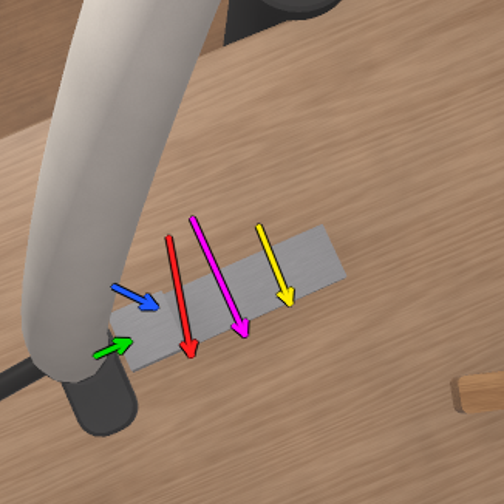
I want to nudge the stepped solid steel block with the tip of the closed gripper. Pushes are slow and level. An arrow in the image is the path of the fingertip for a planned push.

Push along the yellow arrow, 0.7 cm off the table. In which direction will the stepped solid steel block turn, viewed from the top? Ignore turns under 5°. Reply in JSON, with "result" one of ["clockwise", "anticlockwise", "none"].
{"result": "clockwise"}
